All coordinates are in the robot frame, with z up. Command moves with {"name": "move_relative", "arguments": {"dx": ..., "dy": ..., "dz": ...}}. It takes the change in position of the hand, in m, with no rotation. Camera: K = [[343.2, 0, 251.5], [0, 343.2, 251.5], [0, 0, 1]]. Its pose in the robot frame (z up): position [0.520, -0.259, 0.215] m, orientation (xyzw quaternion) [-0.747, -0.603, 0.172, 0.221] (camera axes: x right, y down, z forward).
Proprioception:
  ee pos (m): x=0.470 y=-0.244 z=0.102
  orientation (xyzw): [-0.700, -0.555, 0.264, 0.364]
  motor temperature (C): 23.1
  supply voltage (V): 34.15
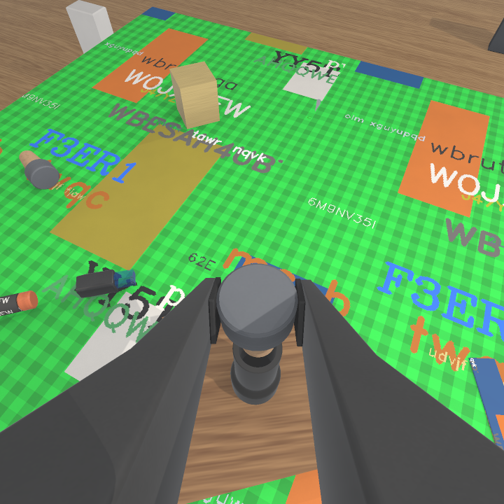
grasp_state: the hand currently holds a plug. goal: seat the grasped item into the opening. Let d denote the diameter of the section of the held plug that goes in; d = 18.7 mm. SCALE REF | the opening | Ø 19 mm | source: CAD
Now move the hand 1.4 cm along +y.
{"name": "move_relative", "arguments": {"dx": 0.000, "dy": 0.014, "dz": 0.000}}
